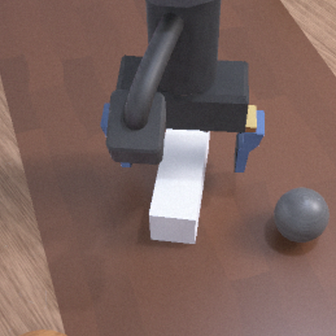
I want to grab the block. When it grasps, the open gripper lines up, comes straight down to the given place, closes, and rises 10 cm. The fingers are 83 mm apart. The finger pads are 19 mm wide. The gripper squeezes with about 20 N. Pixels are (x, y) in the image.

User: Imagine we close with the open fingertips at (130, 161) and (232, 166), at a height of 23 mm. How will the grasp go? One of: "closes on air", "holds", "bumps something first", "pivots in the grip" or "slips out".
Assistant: holds
